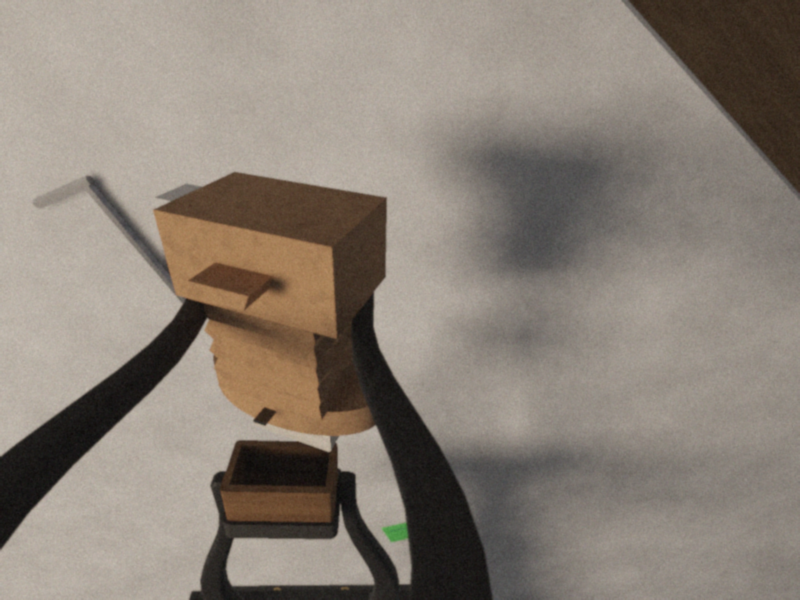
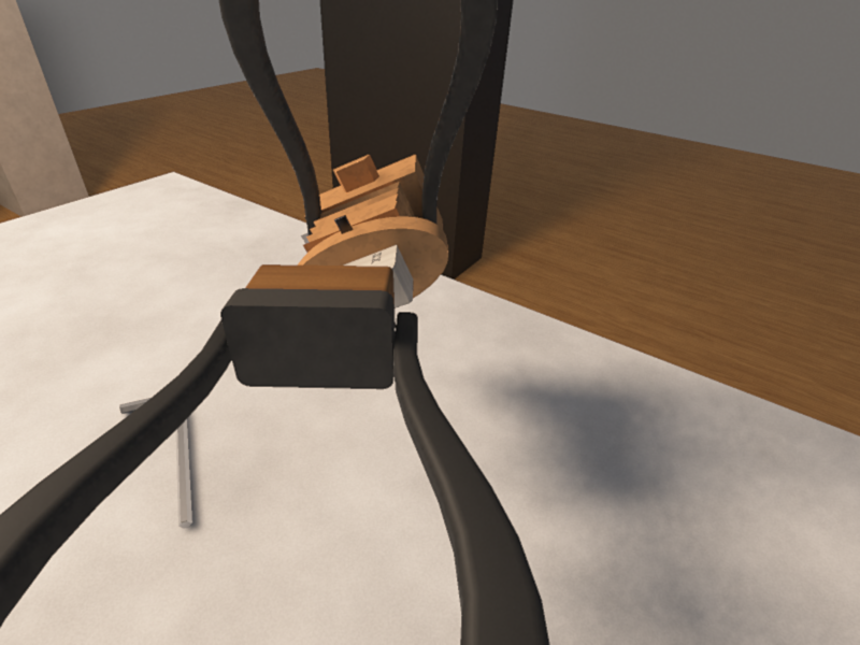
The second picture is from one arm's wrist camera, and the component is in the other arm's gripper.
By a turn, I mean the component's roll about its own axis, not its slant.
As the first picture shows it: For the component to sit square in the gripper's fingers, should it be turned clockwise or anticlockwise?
anticlockwise
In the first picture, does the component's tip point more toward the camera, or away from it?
away
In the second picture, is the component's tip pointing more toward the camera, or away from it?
toward
